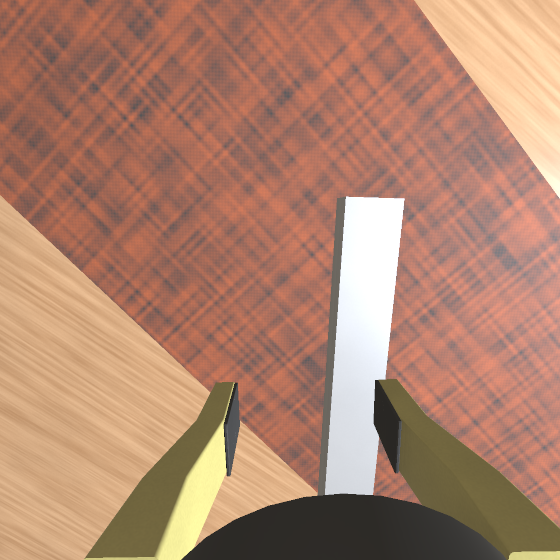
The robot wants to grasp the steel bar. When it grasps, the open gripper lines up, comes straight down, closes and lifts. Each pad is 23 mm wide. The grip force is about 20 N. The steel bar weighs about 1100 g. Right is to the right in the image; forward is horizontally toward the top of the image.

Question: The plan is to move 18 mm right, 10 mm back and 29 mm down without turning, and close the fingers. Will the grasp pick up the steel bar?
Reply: Yes

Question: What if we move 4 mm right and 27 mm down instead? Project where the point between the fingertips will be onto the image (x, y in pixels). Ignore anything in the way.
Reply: (309, 374)

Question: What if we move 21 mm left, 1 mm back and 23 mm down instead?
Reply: (263, 380)

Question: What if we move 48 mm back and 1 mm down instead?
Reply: (304, 488)
